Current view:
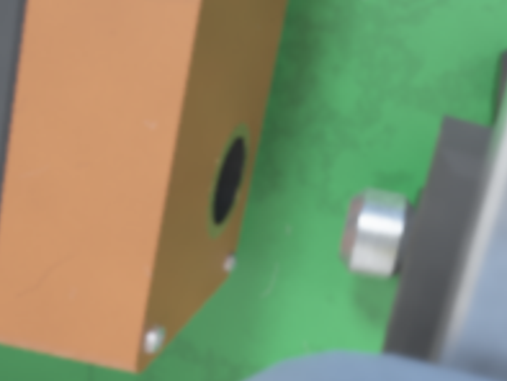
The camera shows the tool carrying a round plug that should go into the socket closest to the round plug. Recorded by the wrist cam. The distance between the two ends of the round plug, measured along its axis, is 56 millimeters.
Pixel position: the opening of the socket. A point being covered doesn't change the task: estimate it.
(229, 180)
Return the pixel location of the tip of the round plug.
(344, 227)
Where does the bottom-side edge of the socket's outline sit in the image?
(217, 225)
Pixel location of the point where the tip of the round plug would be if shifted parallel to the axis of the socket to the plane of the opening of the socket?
(225, 198)
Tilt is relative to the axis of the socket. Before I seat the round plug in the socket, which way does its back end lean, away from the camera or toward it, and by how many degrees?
Away from the camera, by 3 degrees.
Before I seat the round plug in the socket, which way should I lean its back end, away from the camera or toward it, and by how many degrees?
Toward the camera, by 3 degrees.
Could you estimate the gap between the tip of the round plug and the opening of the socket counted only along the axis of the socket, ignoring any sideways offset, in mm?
25
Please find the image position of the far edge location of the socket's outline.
(240, 184)
